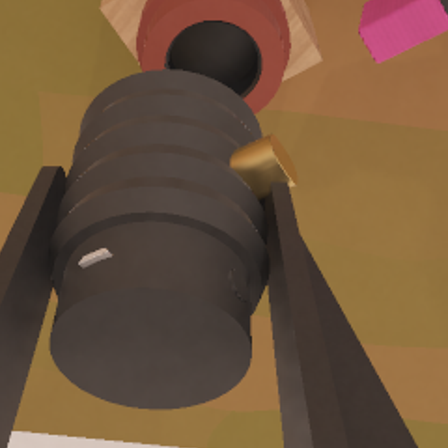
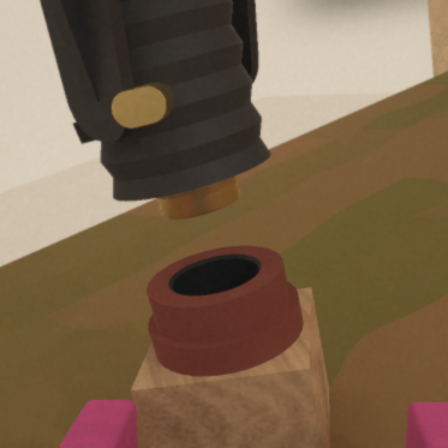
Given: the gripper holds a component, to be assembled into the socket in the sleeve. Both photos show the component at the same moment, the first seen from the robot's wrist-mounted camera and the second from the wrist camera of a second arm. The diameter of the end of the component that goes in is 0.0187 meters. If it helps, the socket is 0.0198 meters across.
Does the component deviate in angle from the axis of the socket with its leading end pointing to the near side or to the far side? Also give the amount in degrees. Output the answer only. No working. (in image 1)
5° to the near side

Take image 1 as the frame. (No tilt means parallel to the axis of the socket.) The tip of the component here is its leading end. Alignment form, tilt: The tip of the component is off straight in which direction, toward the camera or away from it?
The tip is off straight by 5° toward the camera.

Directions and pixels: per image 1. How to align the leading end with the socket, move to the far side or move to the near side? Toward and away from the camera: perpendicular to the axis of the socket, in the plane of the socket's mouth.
near side

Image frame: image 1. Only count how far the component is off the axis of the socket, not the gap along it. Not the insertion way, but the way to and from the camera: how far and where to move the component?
7.5 mm closer to the camera
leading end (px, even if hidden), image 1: (173, 123)
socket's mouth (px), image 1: (213, 65)
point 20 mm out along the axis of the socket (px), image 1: (213, 112)
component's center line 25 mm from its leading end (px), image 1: (165, 206)
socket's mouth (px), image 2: (215, 273)
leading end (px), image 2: (202, 206)
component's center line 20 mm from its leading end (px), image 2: (176, 120)
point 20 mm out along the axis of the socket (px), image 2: (194, 189)
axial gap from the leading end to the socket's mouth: 12.6 mm
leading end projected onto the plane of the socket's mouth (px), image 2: (213, 255)
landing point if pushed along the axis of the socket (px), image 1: (175, 94)
